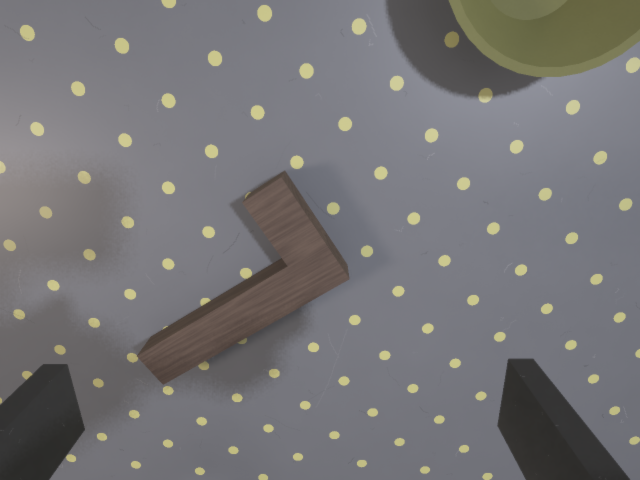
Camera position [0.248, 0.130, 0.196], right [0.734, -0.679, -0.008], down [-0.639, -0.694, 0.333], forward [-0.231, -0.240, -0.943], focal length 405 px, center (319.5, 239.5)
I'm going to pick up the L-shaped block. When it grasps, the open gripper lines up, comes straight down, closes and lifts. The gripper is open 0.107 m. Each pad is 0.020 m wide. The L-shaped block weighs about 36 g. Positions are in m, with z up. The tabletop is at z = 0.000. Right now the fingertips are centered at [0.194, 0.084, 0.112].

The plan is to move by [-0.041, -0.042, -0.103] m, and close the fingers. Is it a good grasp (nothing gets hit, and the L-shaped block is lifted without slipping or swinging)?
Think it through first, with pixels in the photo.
Open fingertips: [206, 351] and [403, 348]
Their height above the table: 0.009 m
Way in: a finger hits the L-shaped block at [190, 347].
Answer: No.

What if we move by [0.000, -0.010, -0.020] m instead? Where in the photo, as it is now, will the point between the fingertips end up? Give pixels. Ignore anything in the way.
[317, 366]

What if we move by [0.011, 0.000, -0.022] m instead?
[321, 320]
